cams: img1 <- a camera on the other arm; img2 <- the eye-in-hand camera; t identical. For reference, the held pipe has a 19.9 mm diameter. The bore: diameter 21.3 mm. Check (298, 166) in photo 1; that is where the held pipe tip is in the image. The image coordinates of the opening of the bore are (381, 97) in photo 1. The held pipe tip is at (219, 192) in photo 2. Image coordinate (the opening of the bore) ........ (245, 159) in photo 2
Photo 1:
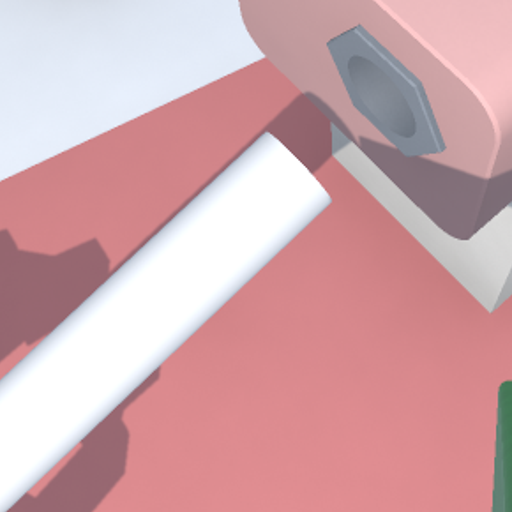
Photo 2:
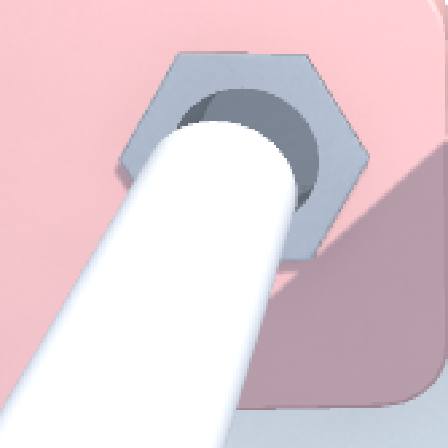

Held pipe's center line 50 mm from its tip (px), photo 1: (119, 335)
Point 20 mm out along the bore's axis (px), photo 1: (310, 153)
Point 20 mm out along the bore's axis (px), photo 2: (221, 181)
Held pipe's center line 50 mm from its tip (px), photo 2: (146, 363)
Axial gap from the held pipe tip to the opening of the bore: 24 mm
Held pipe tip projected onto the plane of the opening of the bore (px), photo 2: (247, 165)
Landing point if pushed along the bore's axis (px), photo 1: (382, 100)

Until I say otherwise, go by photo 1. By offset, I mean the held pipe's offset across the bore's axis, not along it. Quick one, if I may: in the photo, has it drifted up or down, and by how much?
Down, 1 mm

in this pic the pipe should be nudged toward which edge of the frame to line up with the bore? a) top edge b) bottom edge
a

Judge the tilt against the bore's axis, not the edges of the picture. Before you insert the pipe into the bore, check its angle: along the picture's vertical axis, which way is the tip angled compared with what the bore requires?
Up

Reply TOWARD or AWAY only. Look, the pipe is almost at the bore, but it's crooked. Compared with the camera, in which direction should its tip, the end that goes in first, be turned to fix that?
AWAY

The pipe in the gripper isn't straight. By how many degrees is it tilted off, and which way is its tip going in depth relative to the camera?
10°, tip toward the camera

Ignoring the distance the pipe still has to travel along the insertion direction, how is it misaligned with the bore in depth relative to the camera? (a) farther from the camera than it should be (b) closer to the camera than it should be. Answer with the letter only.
a

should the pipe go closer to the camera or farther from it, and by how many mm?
closer to the camera, 1 mm
